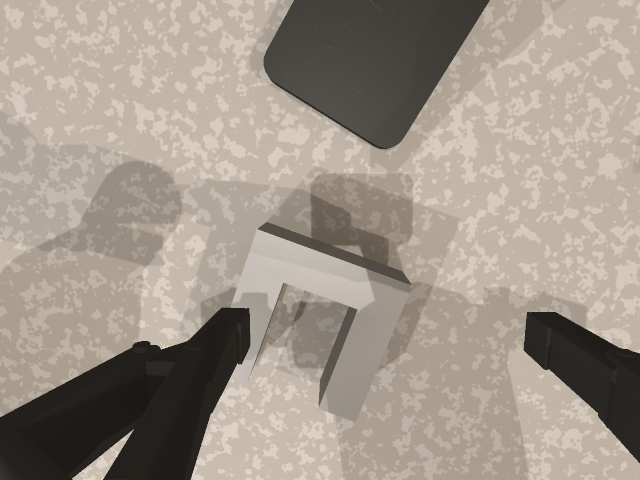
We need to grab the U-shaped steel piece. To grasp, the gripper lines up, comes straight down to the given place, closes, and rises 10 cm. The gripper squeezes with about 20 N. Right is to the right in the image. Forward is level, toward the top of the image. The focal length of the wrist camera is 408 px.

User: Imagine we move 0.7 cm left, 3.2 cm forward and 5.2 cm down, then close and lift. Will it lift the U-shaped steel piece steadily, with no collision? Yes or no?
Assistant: No
